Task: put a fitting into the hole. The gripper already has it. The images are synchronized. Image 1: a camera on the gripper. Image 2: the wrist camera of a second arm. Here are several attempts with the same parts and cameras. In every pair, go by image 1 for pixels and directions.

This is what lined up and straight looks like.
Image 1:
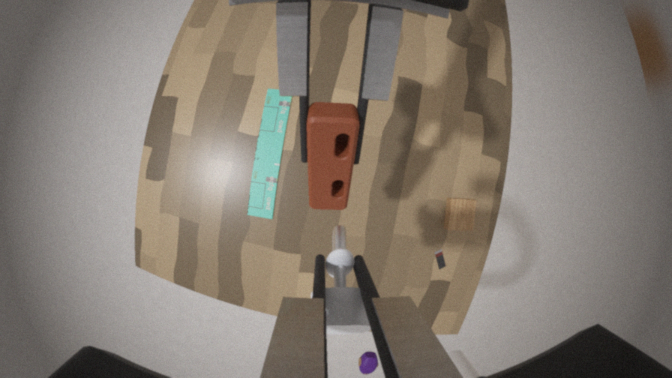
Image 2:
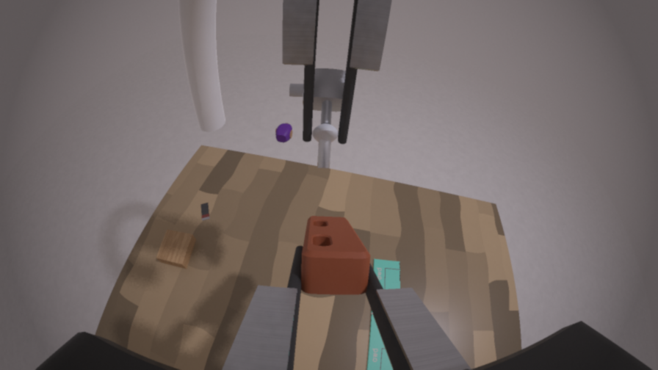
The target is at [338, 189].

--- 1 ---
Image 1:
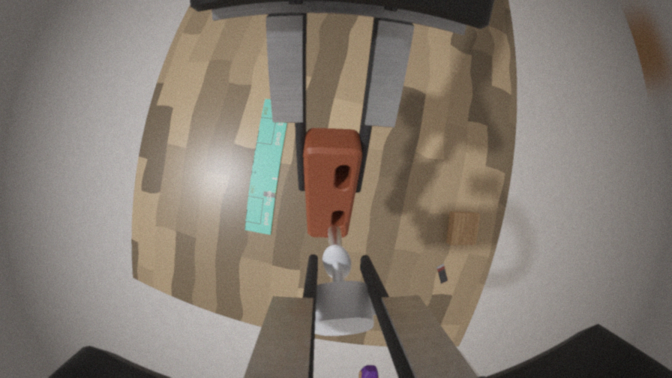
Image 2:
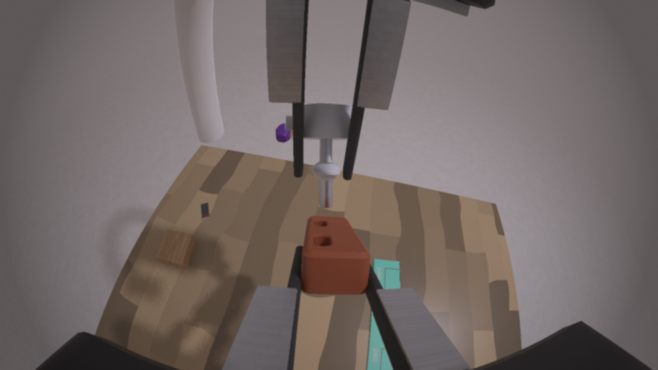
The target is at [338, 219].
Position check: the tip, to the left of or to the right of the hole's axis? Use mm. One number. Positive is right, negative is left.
-2.1
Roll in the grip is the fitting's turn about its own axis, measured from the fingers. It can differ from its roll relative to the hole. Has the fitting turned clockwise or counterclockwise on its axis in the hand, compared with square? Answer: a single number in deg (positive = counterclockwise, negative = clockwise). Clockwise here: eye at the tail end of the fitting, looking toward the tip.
+9.1
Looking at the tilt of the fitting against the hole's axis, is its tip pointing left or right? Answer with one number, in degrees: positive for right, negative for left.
-2.9
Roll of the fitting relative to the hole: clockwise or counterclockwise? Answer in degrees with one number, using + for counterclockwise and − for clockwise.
+9.0
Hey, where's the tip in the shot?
[335, 234]

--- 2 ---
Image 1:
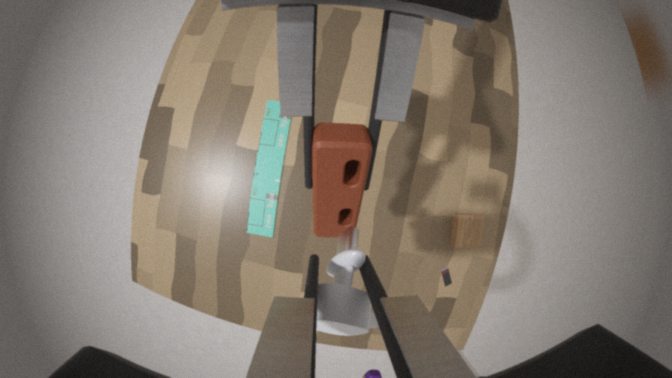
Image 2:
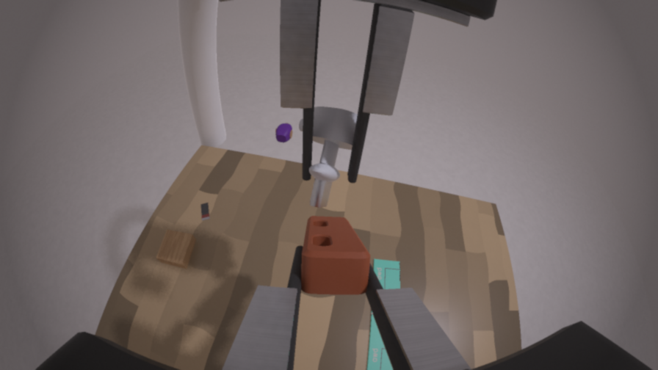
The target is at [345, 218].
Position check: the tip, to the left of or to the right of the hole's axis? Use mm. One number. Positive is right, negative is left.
+1.7
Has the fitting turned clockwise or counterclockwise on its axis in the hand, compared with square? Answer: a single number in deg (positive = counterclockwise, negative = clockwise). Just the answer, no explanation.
-23.4
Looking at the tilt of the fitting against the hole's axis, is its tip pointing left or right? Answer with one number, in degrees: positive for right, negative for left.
+9.5
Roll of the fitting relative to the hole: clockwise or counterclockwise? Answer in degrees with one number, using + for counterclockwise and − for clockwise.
-23.4
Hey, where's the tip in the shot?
[349, 233]

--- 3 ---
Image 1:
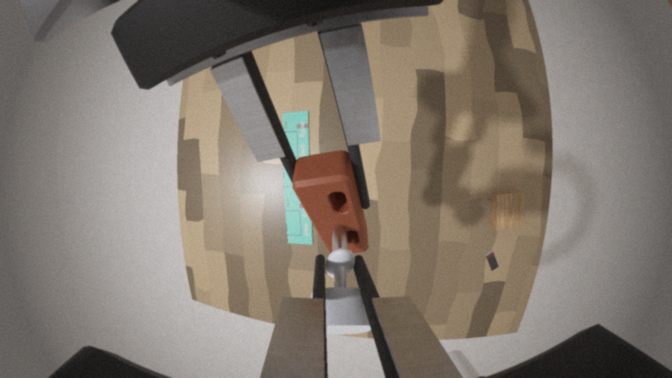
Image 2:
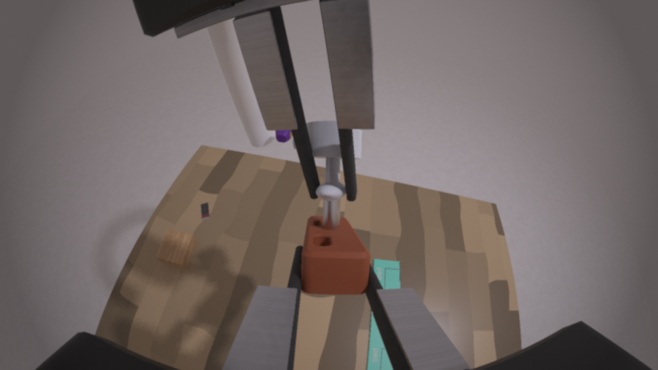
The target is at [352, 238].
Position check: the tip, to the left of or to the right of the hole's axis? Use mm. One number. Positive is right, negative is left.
-8.1
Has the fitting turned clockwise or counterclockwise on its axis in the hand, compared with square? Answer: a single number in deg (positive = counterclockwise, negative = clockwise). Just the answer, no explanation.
-3.0
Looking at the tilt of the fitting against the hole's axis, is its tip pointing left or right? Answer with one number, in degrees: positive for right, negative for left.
-1.2
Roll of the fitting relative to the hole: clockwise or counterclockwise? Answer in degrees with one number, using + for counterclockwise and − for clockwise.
-19.1
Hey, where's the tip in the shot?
[339, 232]

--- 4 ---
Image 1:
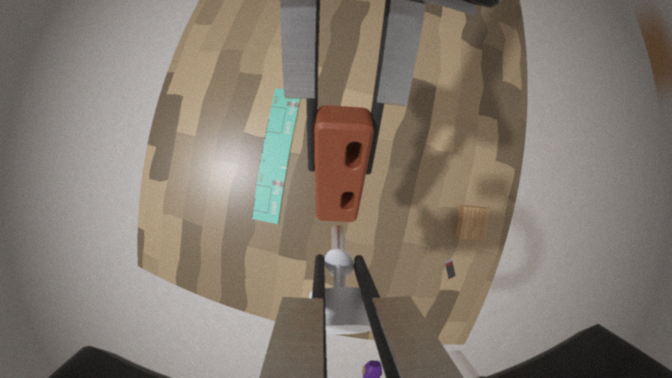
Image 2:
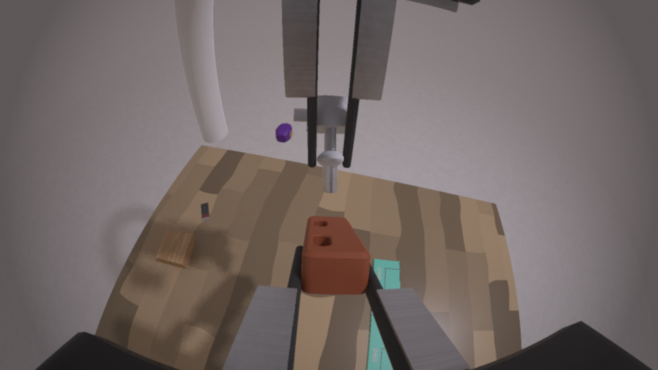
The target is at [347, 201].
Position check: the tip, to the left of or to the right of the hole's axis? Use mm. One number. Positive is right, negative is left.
-5.4
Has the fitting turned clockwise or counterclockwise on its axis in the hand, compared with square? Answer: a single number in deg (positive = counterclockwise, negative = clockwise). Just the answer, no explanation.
+9.7
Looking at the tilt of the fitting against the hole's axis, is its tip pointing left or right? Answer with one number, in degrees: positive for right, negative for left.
-2.2
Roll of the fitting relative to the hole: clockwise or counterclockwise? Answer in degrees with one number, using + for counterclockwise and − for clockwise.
+9.1
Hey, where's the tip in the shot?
[338, 232]

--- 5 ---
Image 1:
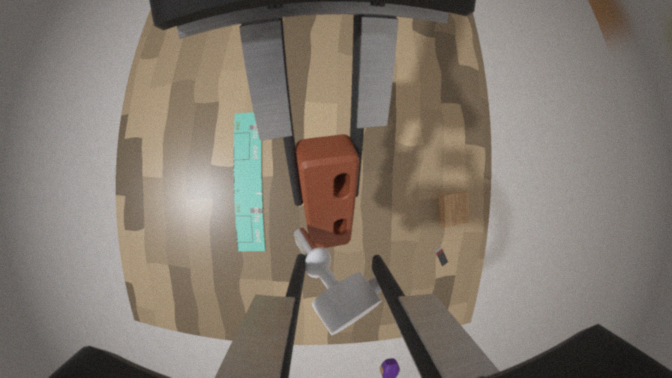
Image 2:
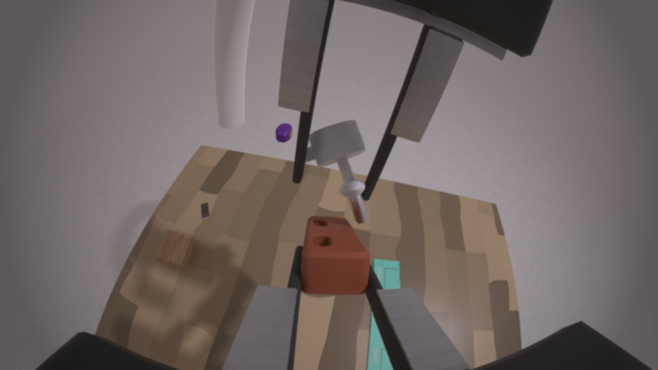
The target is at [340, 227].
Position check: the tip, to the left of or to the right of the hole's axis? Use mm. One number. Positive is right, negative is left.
-25.9
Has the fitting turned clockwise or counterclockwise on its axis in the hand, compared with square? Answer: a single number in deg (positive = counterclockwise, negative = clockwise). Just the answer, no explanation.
+1.9
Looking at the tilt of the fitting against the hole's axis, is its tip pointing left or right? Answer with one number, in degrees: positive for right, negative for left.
-21.5
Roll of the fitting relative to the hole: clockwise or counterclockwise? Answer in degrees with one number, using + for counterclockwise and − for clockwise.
0.0
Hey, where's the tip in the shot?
[299, 235]
